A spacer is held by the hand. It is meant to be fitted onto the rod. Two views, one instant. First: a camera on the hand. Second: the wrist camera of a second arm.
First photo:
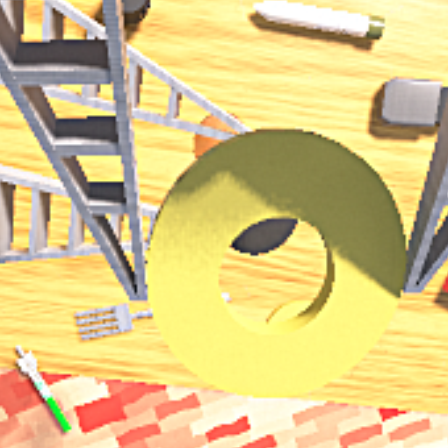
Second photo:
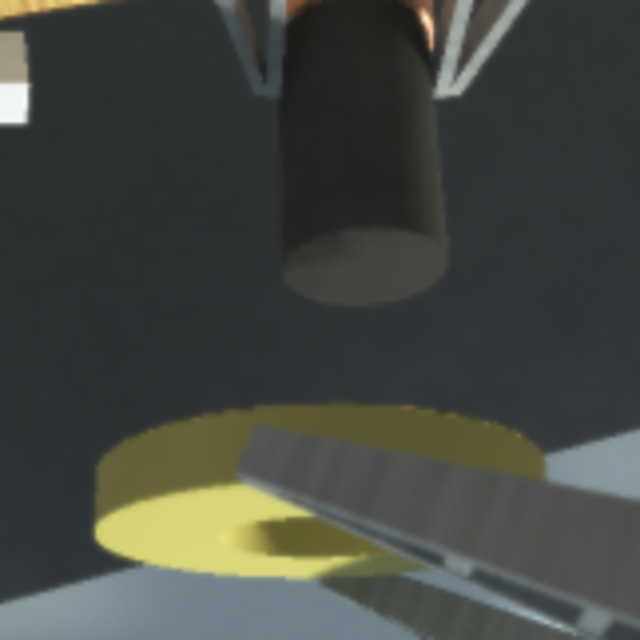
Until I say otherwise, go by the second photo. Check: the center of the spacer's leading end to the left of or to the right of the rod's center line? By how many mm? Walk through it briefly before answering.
Leading end at (317, 476), rod at (364, 269)
Gap along the axis ≈ 26.0 mm
Pushed straight on, it lands at (310, 277)
Its miss has a component of 53.6 px left
Scale that way ≈ 8.04 px/mm
Offset = 53.6 / 8.04 = 6.7 mm
Final answer: left, 6.7 mm
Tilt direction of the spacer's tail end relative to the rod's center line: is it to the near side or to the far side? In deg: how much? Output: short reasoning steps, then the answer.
If it were straight, the spacer would be seen about 74° from end-on
It's seen about 75° from end-on
Its tail end leans 75 - 74 = 1° to the far side, so its leading end points to the near side
Final answer: far side, 1°
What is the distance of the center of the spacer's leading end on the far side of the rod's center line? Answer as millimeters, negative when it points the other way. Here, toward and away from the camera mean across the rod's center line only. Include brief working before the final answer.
Leading end at (317, 476), rod at (364, 269)
Gap along the axis ≈ 26.0 mm
Pushed straight on, it lands at (310, 277)
Its miss has a component of 4.8 px to the far side
Scale that way ≈ 3.7 px/mm
Offset = 4.8 / 3.7 = 1.3 mm
Final answer: +1.3
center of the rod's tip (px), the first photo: (256, 209)
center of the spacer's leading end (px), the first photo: (271, 268)
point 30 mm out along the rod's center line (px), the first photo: (272, 238)
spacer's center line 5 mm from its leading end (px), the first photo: (275, 275)
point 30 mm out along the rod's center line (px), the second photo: (376, 505)
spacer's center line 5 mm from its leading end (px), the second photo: (318, 518)
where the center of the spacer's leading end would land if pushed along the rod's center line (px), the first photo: (258, 239)
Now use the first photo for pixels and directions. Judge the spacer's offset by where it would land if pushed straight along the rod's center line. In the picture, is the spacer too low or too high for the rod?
It's too low in the picture.
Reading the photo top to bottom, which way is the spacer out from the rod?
Toward the bottom
